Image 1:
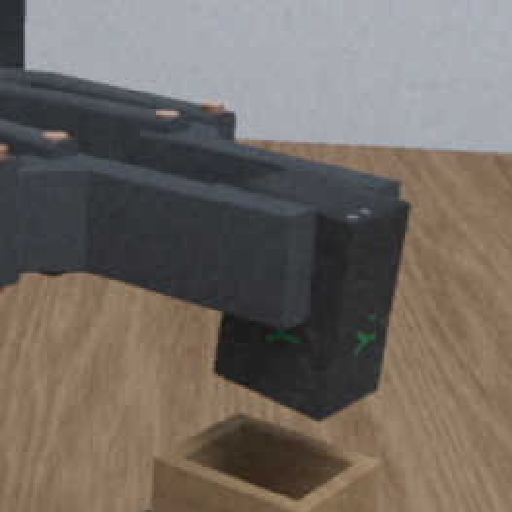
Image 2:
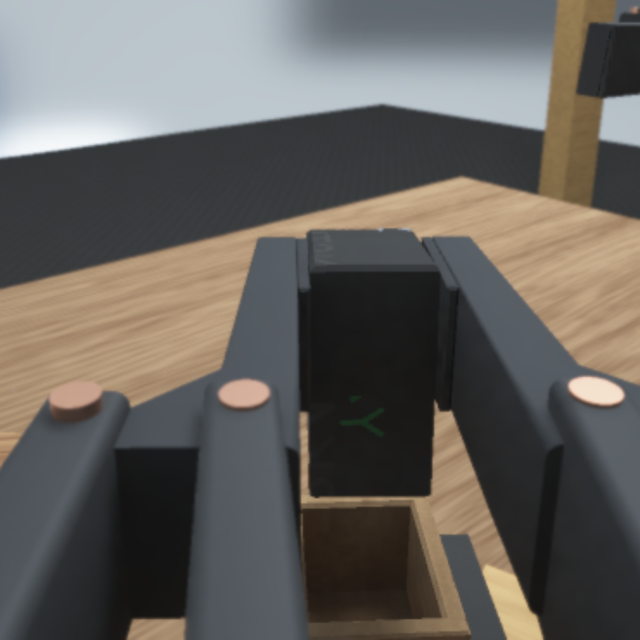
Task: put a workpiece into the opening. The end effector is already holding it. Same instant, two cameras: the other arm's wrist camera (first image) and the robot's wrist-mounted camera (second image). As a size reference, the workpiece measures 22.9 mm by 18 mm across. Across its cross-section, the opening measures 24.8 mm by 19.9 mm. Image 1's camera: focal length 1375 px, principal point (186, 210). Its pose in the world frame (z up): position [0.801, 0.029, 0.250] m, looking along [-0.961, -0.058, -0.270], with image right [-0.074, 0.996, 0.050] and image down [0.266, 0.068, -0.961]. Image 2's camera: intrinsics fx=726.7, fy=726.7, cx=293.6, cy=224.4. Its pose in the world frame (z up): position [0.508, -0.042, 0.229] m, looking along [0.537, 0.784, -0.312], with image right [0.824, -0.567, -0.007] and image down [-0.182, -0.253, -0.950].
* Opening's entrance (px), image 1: (267, 457)
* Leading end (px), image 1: (294, 385)
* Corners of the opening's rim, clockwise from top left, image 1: (179, 455), (242, 421), (354, 460), (296, 499)
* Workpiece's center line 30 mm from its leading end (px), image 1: (320, 225)
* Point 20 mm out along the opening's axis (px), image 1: (275, 354)
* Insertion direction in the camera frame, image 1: [-0.05, 0.96, 0.27]
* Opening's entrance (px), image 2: (364, 554)
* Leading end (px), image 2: (363, 458)
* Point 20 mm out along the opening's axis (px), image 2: (367, 451)
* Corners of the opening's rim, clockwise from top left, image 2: (301, 505), (410, 502), (442, 614), (309, 619)
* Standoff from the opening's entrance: 15.4 mm
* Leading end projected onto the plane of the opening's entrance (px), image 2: (361, 535)
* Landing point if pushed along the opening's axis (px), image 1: (288, 465)
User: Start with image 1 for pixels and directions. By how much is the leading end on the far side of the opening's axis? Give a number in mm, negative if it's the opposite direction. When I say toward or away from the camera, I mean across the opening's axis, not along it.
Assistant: -2.2
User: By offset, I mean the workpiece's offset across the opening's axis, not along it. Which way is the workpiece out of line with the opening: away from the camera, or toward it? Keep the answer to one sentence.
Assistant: It is out of line toward the camera.
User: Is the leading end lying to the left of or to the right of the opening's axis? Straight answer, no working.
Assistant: Right
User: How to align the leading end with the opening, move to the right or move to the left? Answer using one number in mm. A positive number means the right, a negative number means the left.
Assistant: -3.8
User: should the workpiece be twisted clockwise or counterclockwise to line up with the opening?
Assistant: counterclockwise
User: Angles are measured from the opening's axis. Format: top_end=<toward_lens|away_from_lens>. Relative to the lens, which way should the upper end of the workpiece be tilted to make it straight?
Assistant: top_end=away_from_lens
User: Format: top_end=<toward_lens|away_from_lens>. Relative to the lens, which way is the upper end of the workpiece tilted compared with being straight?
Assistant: top_end=toward_lens
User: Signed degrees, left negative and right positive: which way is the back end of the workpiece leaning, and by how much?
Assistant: +4°
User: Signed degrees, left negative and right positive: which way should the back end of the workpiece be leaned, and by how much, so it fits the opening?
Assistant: -4°
